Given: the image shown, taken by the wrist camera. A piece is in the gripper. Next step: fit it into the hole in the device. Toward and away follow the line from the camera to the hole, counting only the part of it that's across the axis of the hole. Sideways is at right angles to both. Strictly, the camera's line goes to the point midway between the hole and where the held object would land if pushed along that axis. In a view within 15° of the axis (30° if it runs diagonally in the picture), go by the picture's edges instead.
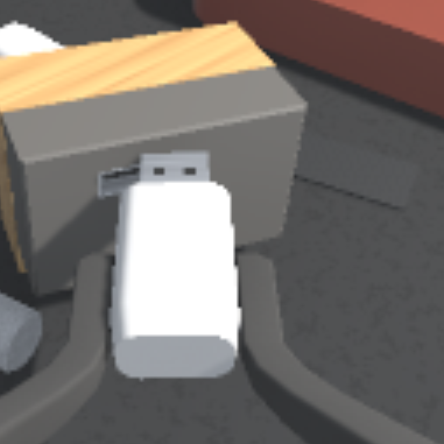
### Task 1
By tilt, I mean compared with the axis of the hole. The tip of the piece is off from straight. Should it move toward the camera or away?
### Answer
toward

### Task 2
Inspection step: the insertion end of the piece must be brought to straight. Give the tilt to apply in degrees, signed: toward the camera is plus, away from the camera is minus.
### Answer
11°

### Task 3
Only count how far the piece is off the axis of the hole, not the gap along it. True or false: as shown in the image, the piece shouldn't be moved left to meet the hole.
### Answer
False

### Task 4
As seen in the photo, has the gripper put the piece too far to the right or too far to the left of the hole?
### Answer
It has put it too far to the right.

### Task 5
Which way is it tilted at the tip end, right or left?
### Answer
right
